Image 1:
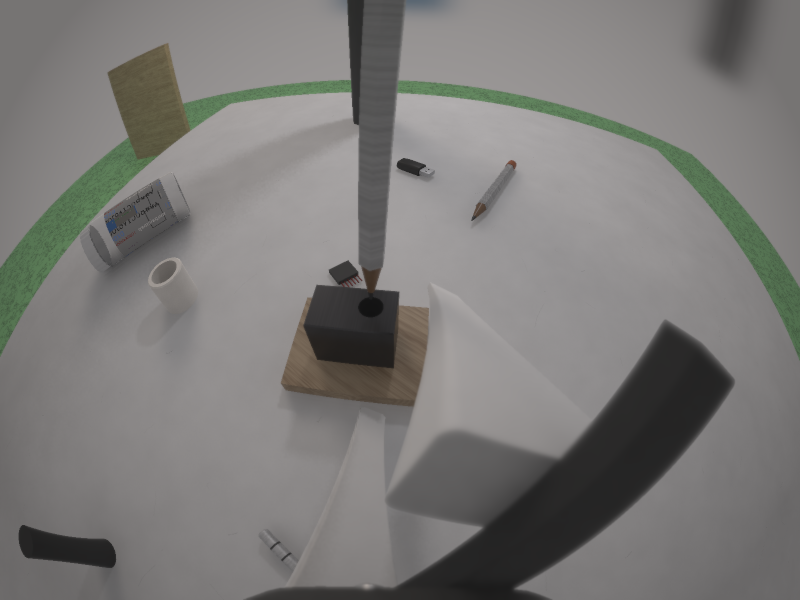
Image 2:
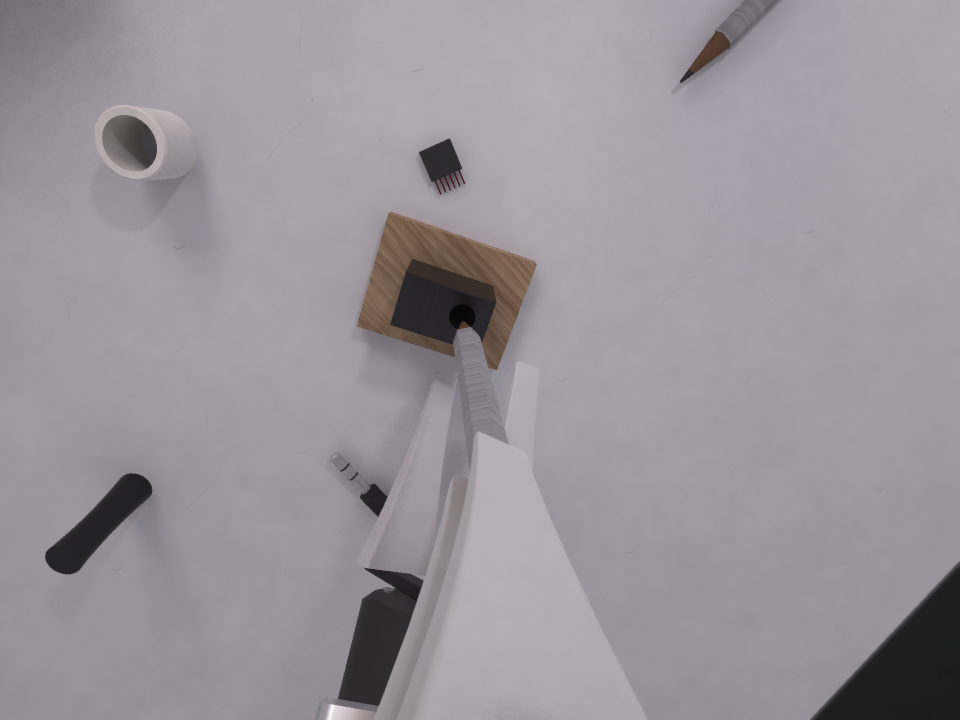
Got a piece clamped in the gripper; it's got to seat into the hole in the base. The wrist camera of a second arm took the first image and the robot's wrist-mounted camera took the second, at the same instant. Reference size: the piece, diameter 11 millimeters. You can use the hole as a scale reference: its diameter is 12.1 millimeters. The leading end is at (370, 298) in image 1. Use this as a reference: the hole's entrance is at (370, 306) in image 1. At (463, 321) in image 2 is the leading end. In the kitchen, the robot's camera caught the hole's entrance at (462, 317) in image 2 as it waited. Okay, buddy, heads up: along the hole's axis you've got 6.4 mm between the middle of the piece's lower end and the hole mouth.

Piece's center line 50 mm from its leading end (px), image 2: (471, 362)
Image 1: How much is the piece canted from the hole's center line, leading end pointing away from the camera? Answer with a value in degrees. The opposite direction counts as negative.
1
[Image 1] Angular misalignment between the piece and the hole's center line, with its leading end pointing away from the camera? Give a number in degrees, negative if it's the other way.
1
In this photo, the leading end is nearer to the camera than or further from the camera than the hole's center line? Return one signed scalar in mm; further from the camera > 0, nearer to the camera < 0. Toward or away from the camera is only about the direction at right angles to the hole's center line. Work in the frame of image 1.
-0.1
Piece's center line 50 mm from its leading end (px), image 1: (373, 207)
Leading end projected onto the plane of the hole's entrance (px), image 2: (463, 317)
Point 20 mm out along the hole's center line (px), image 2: (462, 330)
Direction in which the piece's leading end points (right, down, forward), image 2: [-0.09, -0.36, 0.93]
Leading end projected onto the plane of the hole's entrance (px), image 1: (371, 307)
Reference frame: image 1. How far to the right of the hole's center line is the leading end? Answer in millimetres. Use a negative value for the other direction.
0.3
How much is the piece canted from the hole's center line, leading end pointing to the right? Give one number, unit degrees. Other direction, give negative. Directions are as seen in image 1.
-4
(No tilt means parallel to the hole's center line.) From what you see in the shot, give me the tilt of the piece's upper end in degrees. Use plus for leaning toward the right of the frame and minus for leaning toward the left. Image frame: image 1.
4°
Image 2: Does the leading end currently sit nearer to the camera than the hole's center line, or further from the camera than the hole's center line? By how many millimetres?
Further, 0.2 mm
